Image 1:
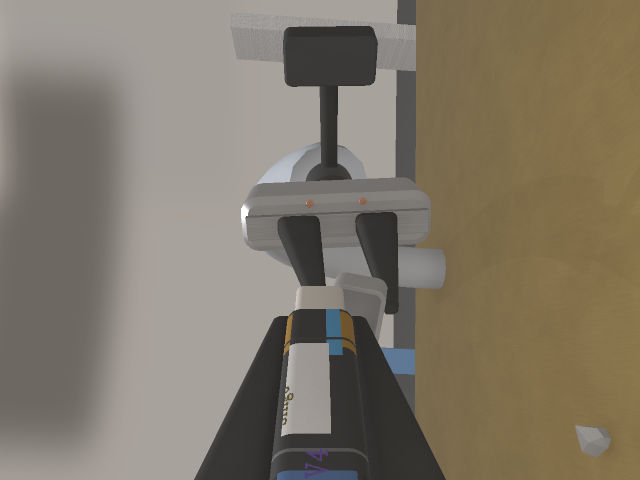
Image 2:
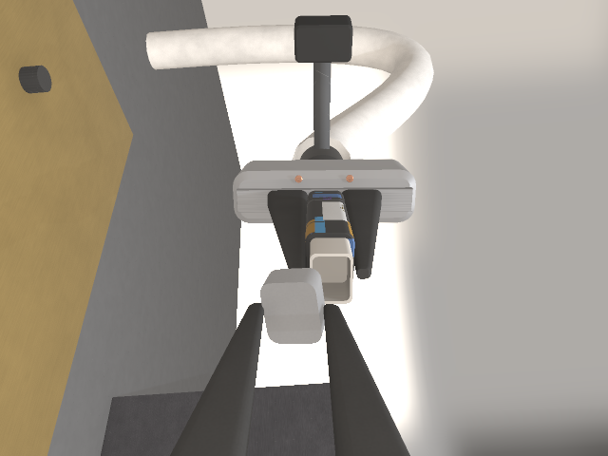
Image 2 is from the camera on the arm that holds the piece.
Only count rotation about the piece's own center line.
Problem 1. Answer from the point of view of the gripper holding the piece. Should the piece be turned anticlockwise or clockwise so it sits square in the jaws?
Clockwise
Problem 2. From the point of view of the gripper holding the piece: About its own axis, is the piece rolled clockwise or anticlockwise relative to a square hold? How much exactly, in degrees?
Anticlockwise, 9.4 degrees
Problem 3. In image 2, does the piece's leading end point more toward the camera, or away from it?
Away
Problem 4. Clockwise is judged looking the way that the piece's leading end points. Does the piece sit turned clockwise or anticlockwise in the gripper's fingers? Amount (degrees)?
Anticlockwise, 9.4 degrees
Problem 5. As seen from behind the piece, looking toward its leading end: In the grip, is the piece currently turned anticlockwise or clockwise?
Anticlockwise
